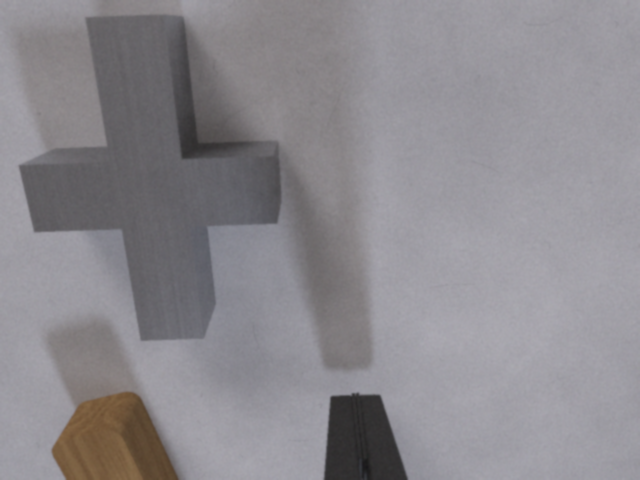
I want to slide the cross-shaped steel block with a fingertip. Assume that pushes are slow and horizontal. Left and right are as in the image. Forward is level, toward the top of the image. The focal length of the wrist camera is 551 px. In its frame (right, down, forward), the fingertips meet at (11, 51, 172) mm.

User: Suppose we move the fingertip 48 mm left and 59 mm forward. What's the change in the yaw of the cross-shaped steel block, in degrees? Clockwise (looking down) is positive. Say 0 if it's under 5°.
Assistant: 17
